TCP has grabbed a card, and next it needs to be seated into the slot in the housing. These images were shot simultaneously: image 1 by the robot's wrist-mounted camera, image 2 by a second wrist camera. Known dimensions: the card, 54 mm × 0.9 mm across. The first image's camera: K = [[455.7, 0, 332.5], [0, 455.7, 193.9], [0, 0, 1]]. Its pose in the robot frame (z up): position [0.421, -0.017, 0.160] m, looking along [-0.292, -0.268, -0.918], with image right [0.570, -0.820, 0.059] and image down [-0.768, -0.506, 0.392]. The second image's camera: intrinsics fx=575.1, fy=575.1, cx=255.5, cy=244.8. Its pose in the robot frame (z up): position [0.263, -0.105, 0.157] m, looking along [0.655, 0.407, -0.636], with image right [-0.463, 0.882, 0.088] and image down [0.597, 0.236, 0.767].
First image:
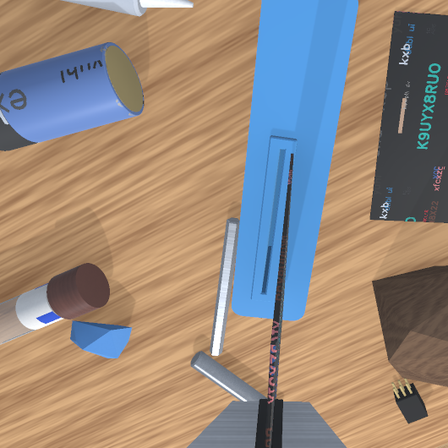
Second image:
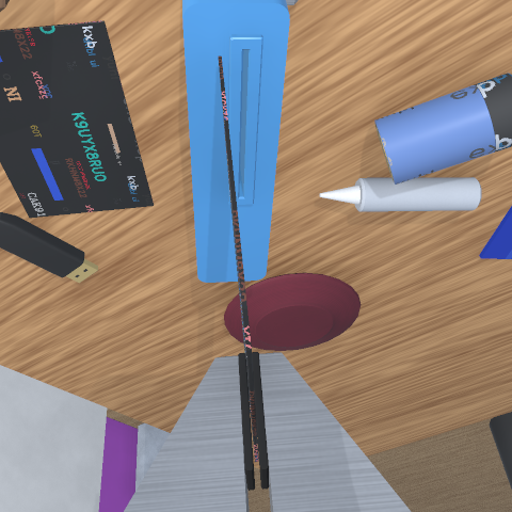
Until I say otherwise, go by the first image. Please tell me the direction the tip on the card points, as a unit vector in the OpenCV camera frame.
[-0.05, -0.39, 0.92]
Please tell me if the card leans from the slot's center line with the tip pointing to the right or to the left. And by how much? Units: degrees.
0°
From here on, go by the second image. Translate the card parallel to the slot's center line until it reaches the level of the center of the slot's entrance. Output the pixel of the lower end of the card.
(226,133)
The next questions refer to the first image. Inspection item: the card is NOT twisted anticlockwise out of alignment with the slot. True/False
False
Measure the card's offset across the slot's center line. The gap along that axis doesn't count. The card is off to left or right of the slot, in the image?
Right
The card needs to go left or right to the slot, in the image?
Left
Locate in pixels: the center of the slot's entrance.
(272,226)
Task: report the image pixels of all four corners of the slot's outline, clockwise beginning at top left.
(279,152), (284,152), (265,291), (261,291)
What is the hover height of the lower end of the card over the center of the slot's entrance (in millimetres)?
1.4
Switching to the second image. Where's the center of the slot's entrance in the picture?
(243,133)
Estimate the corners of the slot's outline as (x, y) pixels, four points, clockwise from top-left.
(243,54), (248,54), (243,195), (239,196)
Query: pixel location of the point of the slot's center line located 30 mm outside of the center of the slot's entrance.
(252,206)
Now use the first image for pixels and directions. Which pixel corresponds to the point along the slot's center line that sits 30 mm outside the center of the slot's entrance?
(265,275)
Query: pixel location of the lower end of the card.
(287,229)
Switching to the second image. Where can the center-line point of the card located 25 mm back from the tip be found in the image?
(232,197)
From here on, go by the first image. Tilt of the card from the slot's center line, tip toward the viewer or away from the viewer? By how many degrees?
0°
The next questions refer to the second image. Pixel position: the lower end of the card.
(226,136)
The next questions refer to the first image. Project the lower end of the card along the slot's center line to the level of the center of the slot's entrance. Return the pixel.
(287,228)
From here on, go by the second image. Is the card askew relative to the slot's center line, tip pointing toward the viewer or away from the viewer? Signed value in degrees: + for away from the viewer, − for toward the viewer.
0
